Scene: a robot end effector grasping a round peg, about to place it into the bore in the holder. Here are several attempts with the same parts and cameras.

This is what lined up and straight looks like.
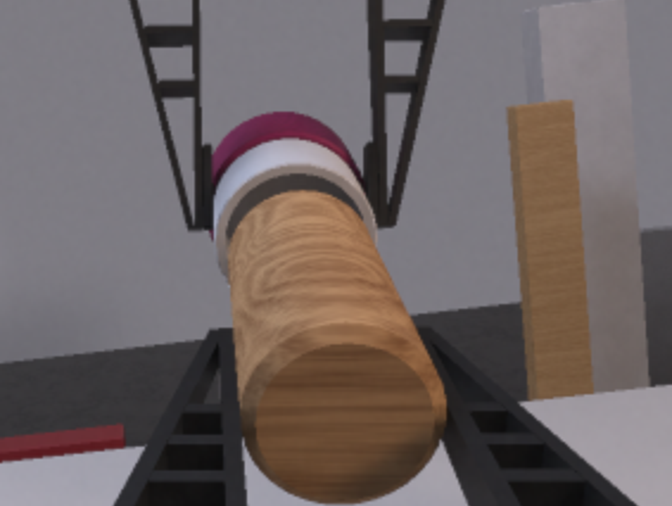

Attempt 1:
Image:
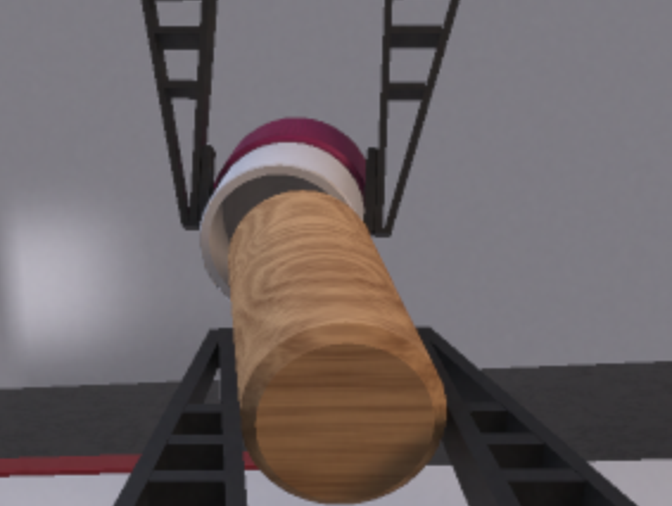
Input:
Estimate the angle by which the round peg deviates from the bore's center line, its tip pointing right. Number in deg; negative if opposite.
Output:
-10

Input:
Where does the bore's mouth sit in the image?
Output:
(278, 243)

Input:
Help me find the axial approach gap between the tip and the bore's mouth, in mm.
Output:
7

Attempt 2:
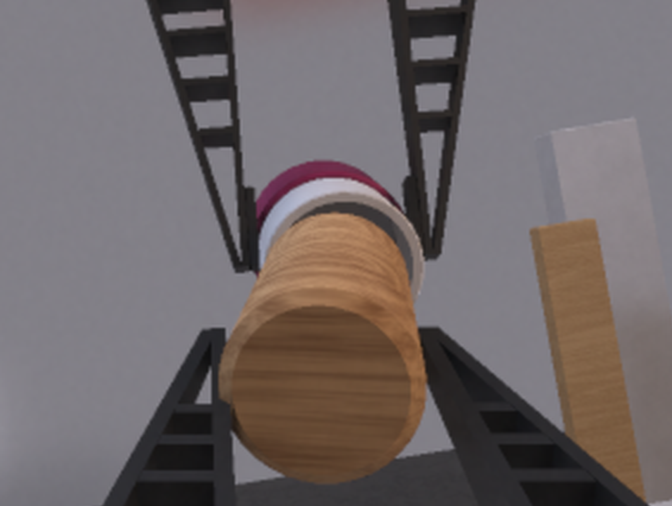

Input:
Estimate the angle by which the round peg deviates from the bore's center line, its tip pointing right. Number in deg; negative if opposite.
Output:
8

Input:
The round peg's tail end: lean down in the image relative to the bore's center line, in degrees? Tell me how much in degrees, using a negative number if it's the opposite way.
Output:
0

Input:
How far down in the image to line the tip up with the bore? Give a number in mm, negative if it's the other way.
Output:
0

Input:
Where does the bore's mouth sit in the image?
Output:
(343, 270)

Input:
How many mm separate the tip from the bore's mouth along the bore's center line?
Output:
Can't tell exactly when looking along the axis: roughly 6 to 28 mm. A side view would settle it.

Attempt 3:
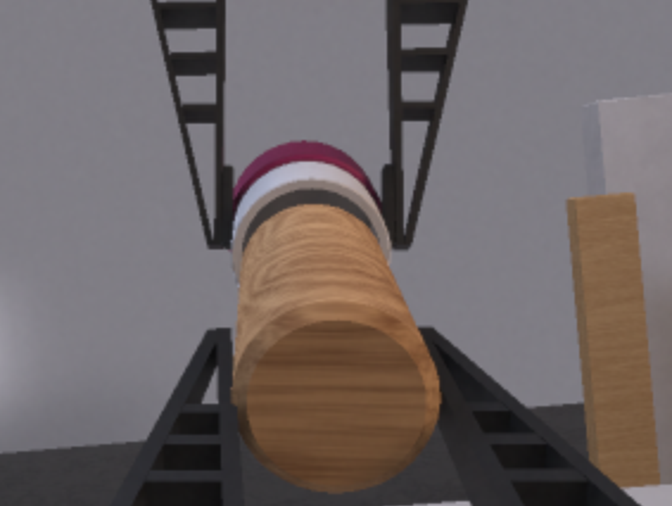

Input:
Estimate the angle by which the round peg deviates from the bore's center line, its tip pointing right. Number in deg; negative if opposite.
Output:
0

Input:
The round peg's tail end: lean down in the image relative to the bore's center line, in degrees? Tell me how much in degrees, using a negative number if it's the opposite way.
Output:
0

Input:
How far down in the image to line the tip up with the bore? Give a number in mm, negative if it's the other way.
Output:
0

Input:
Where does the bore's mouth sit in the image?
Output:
(310, 255)

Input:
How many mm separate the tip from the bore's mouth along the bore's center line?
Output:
Can't tell exactly when looking along the axis: roughly 8 to 30 mm. A side view would settle it.
